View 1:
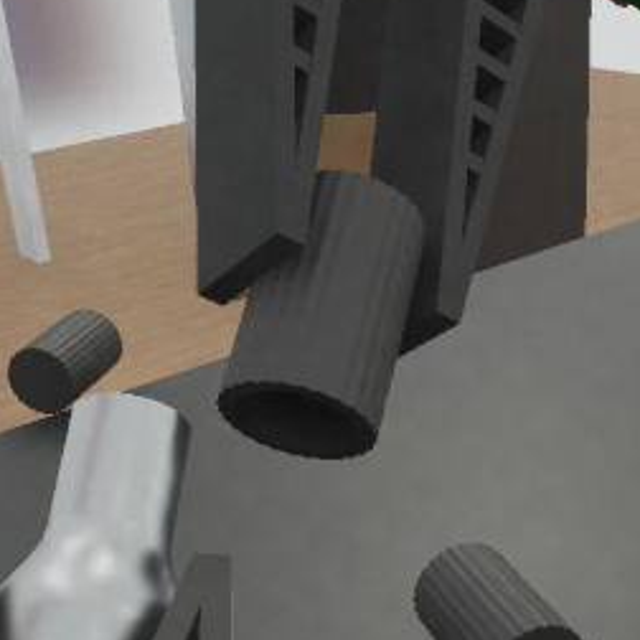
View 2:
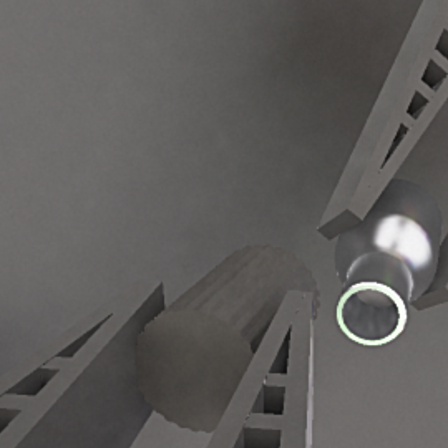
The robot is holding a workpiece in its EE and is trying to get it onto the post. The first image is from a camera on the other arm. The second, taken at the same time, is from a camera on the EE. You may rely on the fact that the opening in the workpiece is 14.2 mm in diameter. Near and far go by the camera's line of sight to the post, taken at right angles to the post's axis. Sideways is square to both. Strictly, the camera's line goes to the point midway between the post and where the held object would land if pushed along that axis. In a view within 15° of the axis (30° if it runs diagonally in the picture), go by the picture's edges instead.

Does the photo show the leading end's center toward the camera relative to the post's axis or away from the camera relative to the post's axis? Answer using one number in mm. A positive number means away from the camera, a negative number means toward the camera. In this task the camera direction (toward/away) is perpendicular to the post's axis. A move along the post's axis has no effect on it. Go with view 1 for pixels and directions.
3.4
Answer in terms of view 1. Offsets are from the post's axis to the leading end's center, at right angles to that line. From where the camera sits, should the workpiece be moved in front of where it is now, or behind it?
in front
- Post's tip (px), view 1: (133, 419)
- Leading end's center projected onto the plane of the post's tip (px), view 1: (291, 458)
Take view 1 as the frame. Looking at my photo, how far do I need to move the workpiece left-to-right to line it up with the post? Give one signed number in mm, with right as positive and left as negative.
-17.2 mm
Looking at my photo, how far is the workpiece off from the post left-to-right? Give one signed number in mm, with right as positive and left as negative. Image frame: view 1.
+17.2 mm
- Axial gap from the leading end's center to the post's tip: 4.4 mm
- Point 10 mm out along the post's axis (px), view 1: (149, 336)
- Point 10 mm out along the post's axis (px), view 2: (362, 344)
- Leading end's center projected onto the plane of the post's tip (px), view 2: (273, 284)
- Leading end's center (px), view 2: (266, 295)
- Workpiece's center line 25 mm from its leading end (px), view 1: (346, 238)
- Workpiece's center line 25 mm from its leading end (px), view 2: (204, 363)
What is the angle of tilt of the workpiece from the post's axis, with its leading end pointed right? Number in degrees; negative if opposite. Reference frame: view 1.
-7
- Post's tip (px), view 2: (370, 315)
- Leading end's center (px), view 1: (296, 422)
